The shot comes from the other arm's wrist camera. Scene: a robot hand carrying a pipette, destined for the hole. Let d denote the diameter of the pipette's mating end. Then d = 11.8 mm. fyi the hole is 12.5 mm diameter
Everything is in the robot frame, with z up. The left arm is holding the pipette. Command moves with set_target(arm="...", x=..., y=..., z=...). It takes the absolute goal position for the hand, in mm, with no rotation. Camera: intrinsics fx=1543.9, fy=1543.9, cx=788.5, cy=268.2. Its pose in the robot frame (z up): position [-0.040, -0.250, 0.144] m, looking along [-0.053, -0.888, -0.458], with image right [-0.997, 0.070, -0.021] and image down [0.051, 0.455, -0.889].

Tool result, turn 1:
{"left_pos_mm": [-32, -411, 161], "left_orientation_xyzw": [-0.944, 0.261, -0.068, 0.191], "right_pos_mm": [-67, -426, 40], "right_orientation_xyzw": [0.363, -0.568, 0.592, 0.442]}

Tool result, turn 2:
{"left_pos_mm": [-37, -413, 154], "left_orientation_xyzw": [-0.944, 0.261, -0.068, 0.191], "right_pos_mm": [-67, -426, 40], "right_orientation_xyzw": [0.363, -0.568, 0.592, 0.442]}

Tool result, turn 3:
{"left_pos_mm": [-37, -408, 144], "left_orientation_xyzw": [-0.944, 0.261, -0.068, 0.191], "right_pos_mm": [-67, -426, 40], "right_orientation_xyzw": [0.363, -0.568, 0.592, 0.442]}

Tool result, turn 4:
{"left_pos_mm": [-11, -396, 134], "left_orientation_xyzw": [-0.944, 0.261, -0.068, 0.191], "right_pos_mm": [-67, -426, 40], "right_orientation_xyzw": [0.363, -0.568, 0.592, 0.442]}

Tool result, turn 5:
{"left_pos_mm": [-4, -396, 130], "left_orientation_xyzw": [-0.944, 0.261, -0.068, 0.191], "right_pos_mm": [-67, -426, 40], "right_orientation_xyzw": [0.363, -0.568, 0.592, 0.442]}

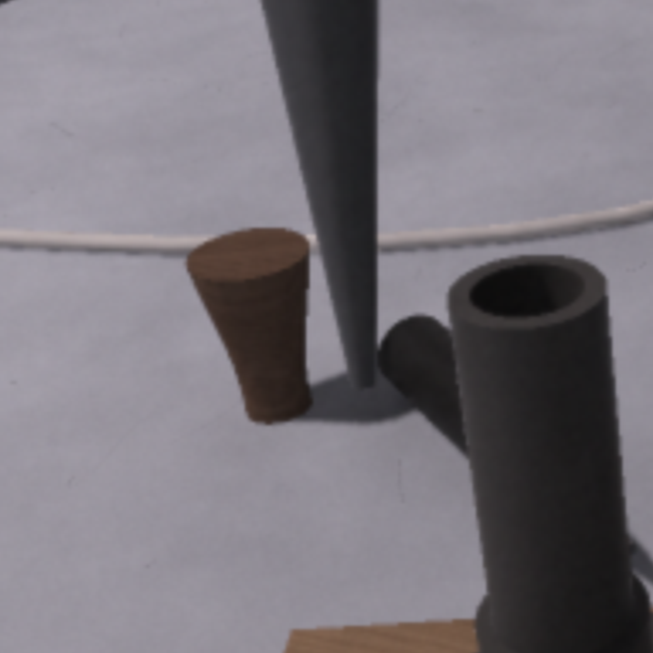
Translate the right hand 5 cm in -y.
set_target(arm="right", x=-67, y=-476, z=40)
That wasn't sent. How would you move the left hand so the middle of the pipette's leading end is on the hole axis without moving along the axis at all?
set_target(arm="left", x=-17, y=-418, z=130)
